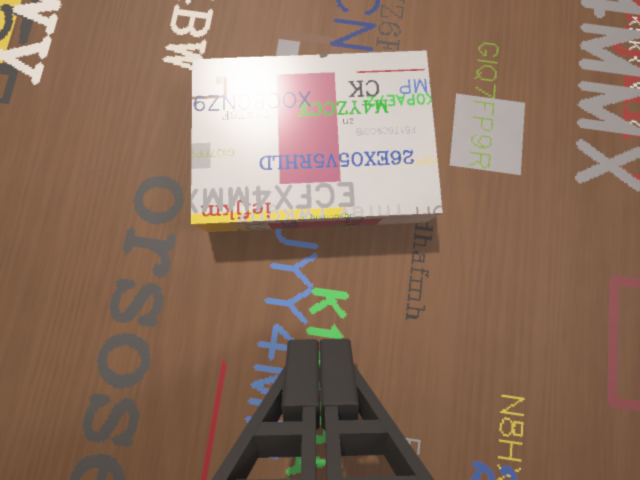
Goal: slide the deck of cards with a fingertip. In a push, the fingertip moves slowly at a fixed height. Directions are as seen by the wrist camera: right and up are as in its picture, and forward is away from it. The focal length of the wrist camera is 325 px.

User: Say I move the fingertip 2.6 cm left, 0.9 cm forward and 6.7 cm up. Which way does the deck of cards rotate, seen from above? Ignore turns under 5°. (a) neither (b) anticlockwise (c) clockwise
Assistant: c

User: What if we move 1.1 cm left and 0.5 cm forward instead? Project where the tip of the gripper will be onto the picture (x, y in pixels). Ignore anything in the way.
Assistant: (287, 346)
